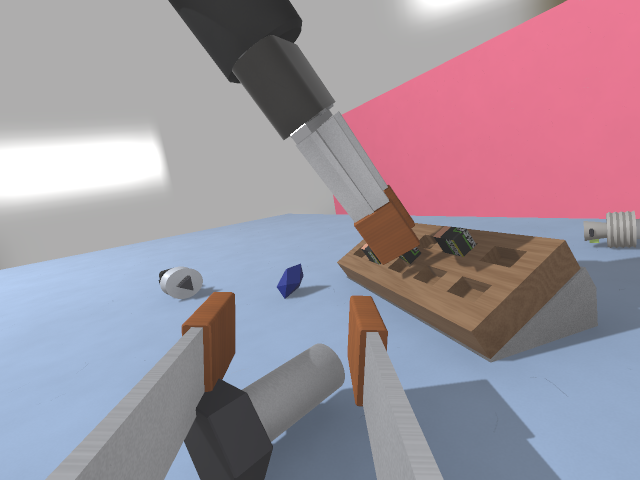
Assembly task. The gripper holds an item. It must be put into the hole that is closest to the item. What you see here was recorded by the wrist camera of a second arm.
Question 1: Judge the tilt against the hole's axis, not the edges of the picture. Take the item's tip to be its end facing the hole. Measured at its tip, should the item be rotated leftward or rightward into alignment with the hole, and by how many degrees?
Leftward, 4°
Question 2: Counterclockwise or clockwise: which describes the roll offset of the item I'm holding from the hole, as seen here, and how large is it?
Clockwise, 7°.
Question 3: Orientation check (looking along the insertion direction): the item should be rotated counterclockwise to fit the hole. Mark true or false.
True
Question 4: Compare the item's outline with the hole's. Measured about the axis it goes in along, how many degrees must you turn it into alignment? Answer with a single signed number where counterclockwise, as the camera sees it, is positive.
+7 degrees
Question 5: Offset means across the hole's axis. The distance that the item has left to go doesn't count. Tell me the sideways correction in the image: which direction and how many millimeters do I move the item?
Left, 8.4 mm
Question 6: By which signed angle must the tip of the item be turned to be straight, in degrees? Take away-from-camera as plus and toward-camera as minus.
-5°
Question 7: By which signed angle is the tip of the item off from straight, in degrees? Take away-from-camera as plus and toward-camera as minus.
+5°
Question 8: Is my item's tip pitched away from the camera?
Yes.
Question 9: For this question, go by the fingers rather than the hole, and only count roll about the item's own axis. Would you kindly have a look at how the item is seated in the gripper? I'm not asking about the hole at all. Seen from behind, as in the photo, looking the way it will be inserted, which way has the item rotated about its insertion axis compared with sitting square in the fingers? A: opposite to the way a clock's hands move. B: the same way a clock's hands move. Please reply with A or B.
A
